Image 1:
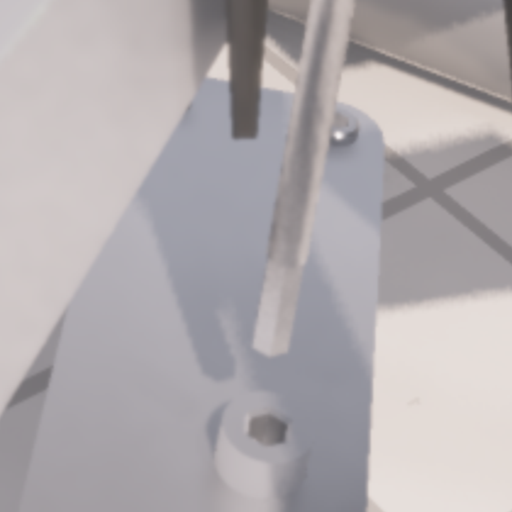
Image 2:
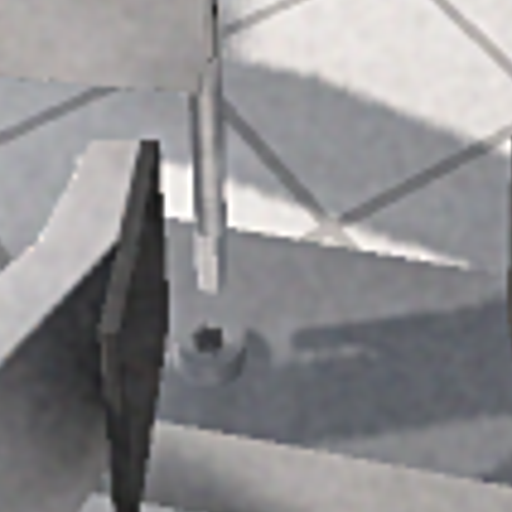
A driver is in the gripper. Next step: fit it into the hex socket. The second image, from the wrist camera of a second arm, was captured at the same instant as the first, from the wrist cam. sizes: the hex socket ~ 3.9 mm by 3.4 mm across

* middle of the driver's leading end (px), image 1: (270, 344)
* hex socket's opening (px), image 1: (268, 426)
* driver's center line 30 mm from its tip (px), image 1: (322, 58)
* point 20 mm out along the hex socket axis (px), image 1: (309, 248)
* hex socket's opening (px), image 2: (209, 337)
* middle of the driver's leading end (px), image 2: (212, 282)
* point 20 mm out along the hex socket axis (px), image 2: (205, 231)
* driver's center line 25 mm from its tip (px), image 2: (207, 131)
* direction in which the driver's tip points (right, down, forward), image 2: [-0.02, 0.70, 0.72]
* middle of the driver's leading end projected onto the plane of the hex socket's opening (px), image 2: (214, 328)
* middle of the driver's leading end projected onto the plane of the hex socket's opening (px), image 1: (252, 422)
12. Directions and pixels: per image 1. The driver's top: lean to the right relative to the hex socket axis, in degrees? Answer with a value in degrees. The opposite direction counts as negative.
-2
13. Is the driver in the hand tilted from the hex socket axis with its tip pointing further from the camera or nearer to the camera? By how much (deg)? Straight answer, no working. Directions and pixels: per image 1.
further, 1°
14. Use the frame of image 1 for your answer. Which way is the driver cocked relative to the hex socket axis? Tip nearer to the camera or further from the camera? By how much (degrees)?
further, 1°
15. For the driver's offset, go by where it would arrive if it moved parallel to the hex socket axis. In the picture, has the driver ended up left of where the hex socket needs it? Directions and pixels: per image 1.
Yes
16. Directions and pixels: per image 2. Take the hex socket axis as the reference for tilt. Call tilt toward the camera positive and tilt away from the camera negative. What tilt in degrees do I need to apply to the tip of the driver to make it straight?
-2°
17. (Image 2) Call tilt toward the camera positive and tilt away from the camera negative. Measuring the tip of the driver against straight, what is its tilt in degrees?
+2°
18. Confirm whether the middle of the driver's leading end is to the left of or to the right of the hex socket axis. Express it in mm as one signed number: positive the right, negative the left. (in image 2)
+0.5
